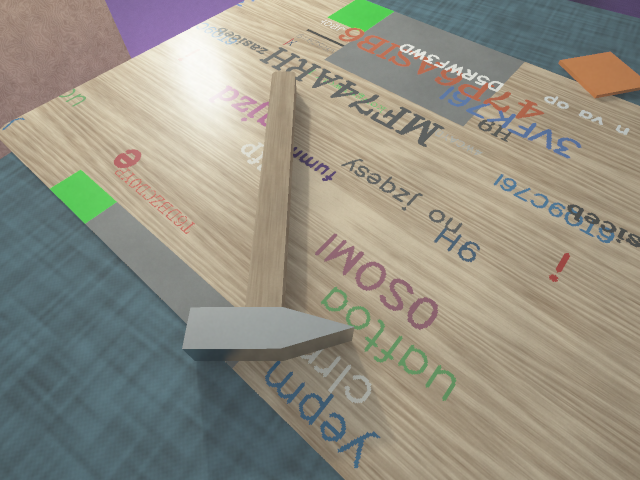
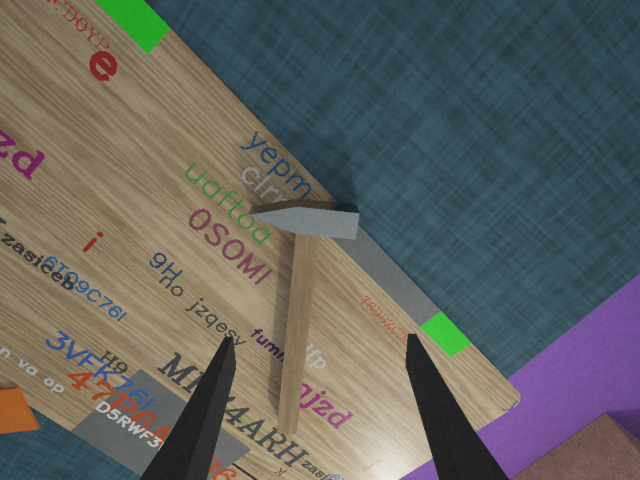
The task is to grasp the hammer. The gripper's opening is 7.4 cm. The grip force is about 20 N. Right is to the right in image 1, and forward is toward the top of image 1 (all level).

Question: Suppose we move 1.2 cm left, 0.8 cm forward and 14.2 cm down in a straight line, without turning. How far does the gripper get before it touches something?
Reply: All the way
